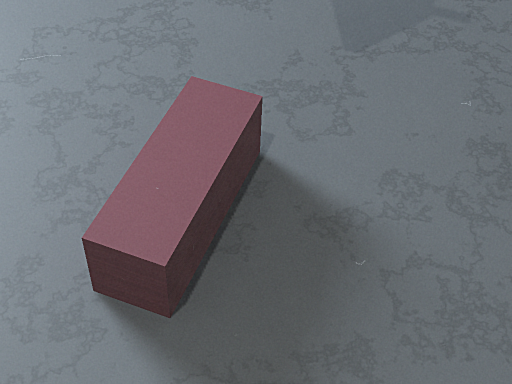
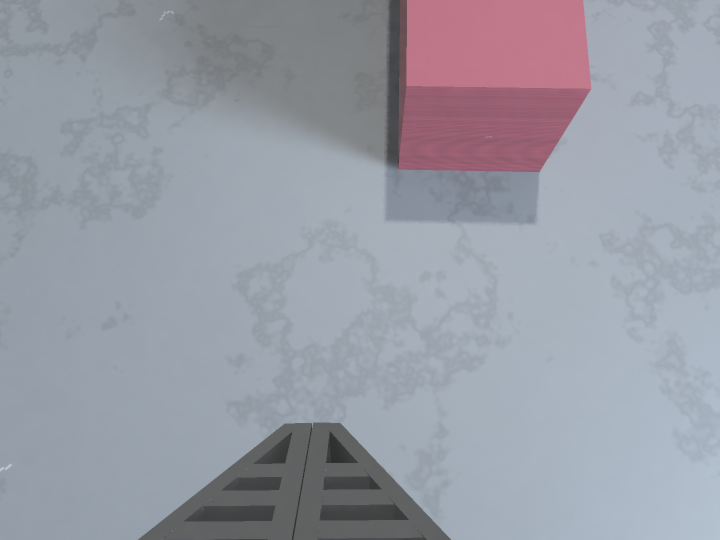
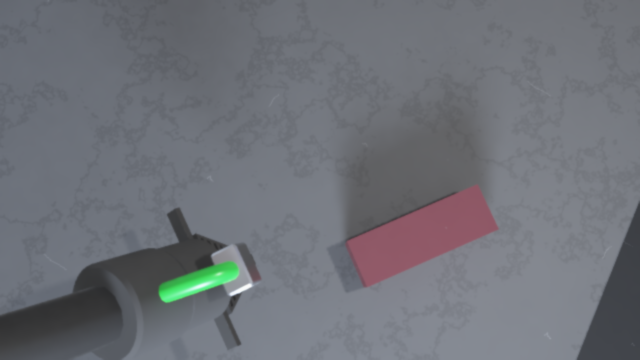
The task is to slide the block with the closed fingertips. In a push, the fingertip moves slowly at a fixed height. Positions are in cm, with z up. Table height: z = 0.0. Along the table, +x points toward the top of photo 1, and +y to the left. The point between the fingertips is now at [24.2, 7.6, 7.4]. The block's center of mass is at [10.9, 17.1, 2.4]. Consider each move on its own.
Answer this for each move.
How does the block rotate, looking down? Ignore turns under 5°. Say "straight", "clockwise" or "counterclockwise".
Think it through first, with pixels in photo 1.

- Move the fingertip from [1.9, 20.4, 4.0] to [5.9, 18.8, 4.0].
Center of mass: [181, 189]
Path: [102, 303] to [141, 240]
Looking along the push, its line passes 0.2 cm right of the center of mass.
That leaves almost no lever to turn it.
Answer: straight

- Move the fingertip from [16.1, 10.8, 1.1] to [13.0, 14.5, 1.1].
Center of mass: [181, 189]
Path: [285, 143] to [226, 178]
The line of the push goes through the center of mass.
The fingertip meets that side 61° from head-on, so it slides along it, and the force ends up right of the center of mass.
That turns it counterclockwise.
Answer: counterclockwise
